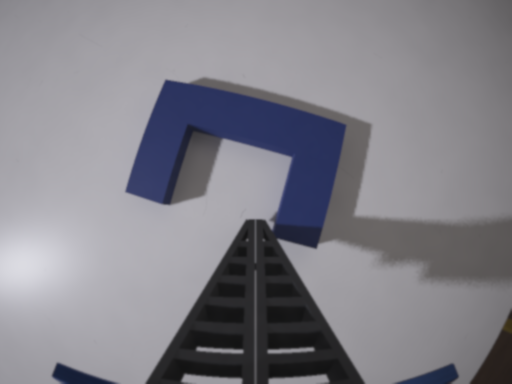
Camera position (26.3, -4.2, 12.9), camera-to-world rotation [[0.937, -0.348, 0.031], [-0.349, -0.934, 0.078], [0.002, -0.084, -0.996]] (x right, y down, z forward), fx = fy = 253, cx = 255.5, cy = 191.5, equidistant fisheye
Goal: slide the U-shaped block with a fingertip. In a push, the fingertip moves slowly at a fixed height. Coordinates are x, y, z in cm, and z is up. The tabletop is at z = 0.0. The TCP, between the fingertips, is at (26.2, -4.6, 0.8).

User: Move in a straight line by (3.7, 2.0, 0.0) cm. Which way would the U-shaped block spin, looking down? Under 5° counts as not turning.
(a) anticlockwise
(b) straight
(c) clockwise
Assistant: a
